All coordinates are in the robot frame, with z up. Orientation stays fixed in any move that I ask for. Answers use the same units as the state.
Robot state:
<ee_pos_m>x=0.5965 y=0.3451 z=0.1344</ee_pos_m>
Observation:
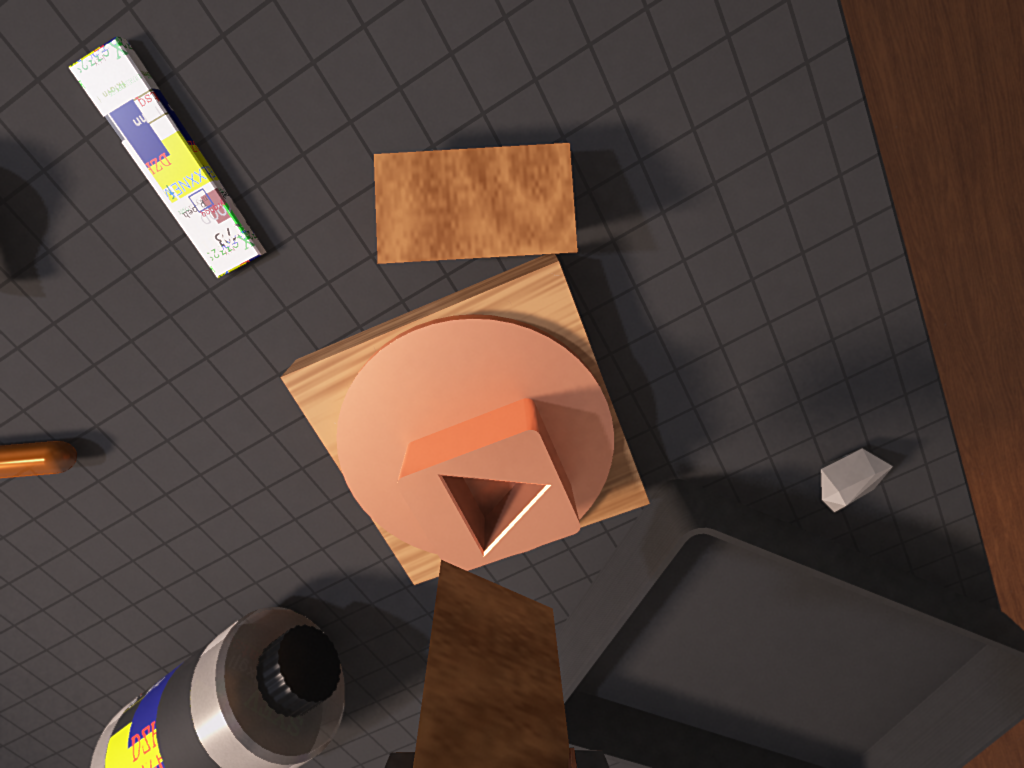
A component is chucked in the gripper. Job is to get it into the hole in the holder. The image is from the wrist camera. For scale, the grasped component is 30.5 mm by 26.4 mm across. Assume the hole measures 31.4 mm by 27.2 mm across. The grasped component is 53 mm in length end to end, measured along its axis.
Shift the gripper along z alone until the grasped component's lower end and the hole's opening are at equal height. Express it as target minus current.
x=0.0000 y=0.0000 z=-0.0376

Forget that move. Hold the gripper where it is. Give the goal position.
x=0.5965 y=0.3451 z=0.1344
